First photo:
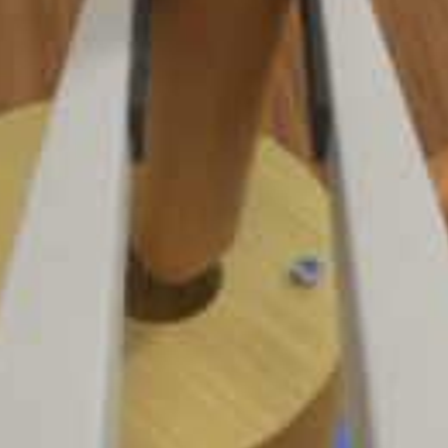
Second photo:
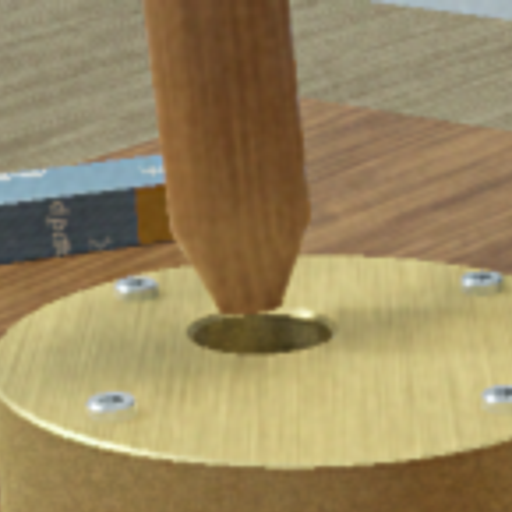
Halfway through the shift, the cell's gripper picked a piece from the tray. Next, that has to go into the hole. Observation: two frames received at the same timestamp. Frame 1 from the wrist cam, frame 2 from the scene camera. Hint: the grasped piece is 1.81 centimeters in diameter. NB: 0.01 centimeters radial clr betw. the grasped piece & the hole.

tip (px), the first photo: (172,263)
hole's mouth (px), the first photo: (161,274)
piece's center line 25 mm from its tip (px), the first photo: (190,159)
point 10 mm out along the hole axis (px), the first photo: (159,234)
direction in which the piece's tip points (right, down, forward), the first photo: [-0.12, 0.76, 0.64]
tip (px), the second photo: (250,307)
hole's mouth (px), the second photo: (262,330)
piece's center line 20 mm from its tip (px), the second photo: (232,149)
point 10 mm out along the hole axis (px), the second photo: (259,254)
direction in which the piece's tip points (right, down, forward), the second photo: [0.08, 0.91, 0.41]
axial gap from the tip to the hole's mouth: 3 mm
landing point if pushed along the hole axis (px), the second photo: (251,327)
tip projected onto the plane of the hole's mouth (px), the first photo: (172,273)
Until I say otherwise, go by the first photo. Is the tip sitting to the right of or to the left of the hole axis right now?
right
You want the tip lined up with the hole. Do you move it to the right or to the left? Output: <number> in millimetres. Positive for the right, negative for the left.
-2
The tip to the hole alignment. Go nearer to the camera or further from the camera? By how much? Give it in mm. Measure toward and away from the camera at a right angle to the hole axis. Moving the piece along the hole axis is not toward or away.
0 mm
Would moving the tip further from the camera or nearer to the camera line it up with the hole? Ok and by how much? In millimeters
0 mm
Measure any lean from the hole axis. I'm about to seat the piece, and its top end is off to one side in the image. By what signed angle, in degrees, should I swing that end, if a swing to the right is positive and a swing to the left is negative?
-7.0°
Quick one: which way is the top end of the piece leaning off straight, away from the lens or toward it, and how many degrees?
Toward the lens, 2.1°
